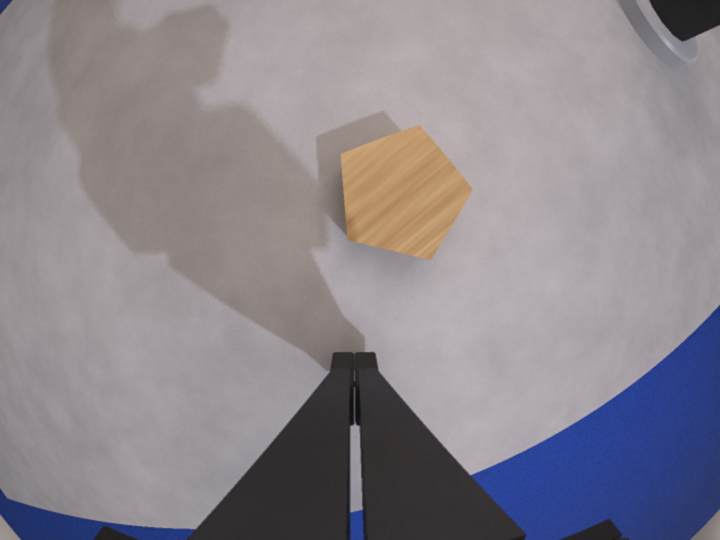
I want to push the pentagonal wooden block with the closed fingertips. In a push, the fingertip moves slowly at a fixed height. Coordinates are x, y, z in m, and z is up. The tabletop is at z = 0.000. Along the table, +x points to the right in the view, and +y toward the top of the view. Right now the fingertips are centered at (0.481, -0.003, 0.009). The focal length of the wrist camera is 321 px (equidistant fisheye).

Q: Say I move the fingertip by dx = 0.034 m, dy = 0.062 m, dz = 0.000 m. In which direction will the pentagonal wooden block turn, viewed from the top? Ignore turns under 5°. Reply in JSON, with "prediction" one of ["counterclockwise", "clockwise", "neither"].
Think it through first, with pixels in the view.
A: The push goes from (354, 370) to (431, 236).
In the view, it goes mostly up.
The center of mass is at (399, 195).
The push's line passes right of the center of mass.
Pushing up, right of the center of mass, turns it counterclockwise.
Answer: {"prediction": "counterclockwise"}
